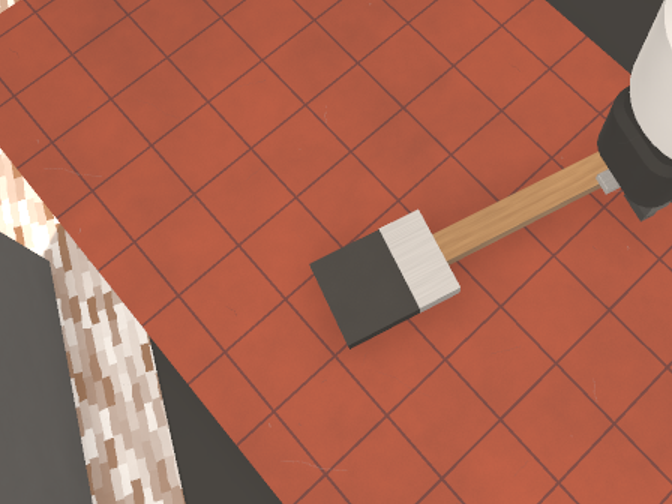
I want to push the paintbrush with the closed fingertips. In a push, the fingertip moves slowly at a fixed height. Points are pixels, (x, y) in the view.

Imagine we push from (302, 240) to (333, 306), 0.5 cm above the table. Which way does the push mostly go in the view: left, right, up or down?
down

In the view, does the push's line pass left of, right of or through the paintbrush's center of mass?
Left of it

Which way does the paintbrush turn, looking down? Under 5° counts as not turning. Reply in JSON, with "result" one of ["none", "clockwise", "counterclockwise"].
{"result": "counterclockwise"}
